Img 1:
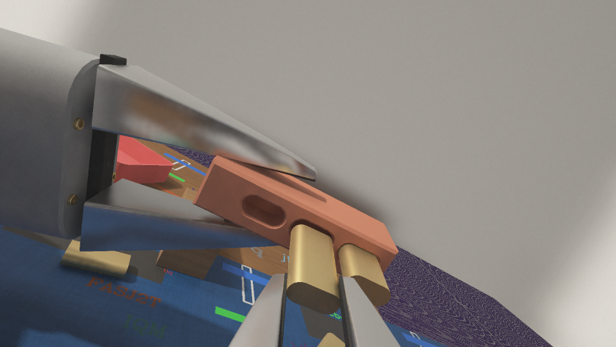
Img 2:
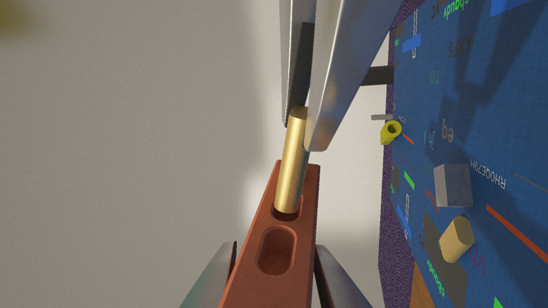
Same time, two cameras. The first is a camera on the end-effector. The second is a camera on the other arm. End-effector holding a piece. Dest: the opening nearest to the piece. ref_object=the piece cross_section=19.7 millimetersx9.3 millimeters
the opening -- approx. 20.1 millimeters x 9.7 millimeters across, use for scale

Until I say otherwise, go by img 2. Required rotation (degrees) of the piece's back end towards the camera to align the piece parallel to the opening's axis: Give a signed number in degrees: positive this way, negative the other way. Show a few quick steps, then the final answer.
If it were straight, the piece would be seen about 56° from end-on
It's seen about 58° from end-on
Its back end leans 58 - 56 = 2° farther from the camera, so its tip points closer to the camera
Answer: 2
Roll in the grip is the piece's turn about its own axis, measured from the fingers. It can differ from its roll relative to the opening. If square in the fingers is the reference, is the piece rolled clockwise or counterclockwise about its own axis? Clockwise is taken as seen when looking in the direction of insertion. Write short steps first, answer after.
Across its tip, its midline runs from (276, 196) to (299, 201)
Square in the fingers, that would run from (276, 199) to (299, 198)
So it's rolled about 25° clockwise
Answer: clockwise
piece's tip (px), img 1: (311, 238)
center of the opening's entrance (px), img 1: (311, 235)
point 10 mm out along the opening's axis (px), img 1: (312, 247)
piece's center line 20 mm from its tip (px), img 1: (312, 268)
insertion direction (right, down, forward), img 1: [0.00, -0.28, 0.96]
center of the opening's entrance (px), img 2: (287, 203)
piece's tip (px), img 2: (288, 198)
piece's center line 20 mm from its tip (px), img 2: (296, 152)
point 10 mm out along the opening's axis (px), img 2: (289, 182)
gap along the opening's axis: 2.4 mm
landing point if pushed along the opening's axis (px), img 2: (287, 203)
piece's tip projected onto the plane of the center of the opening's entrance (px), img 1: (311, 235)
